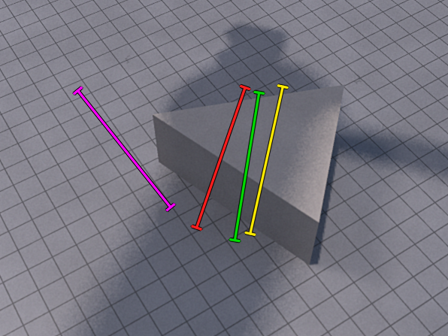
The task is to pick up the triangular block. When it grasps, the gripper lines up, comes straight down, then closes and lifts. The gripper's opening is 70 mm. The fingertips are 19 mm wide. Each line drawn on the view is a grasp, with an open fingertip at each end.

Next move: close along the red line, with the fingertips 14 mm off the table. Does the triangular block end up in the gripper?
Yes
